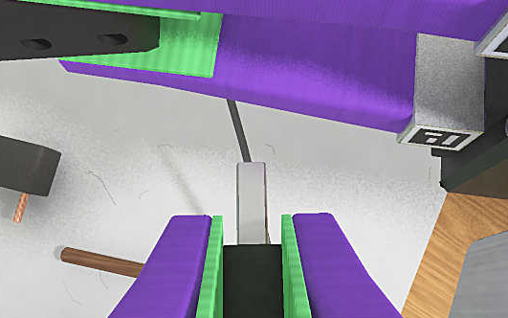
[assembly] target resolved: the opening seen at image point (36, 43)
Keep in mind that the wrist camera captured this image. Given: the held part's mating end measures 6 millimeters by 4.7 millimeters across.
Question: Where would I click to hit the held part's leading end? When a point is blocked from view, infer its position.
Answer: [251, 164]
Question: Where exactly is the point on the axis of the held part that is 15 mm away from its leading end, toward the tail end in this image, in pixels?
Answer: [252, 241]
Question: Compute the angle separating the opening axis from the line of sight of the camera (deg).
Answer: 65°
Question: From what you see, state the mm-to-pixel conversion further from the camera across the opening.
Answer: 2.2
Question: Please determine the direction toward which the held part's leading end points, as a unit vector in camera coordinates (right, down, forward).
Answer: [-0.02, -0.95, 0.31]
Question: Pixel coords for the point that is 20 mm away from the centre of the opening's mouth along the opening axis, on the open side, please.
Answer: [25, 131]
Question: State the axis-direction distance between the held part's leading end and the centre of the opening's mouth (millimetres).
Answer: 28.0 mm
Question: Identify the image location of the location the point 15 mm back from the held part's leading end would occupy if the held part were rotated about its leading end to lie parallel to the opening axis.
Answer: [252, 241]
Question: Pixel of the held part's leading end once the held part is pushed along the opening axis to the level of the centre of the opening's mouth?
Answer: [249, 36]
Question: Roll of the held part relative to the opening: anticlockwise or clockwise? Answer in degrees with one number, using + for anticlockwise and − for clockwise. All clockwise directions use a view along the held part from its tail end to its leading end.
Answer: -6
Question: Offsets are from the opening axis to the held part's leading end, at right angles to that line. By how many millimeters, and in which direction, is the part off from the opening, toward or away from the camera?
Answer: 11.8 mm toward the camera
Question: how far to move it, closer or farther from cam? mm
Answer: farther, 11.8 mm
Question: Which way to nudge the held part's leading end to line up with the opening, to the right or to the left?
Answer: left
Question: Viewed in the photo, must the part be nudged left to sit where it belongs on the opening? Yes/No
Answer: Yes
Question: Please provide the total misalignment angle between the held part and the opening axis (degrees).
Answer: 0°
